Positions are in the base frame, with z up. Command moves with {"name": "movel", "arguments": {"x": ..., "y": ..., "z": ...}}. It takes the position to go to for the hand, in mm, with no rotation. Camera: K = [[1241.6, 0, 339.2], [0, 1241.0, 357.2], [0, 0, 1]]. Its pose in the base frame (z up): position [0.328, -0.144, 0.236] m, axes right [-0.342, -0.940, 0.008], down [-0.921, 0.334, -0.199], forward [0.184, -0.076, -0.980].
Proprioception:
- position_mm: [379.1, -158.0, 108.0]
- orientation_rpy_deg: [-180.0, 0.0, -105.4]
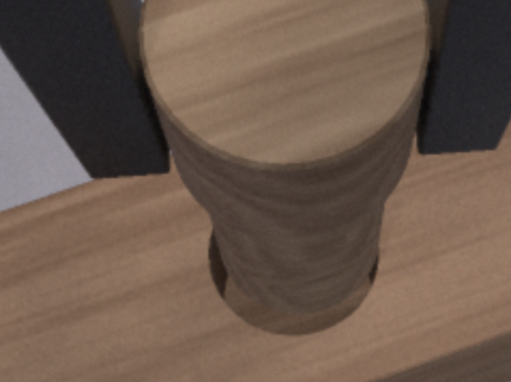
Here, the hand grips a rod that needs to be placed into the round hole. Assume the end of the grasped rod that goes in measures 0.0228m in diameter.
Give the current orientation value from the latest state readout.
[-180.0, 0.0, -105.4]
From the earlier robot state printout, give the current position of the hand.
[379.1, -158.0, 108.0]
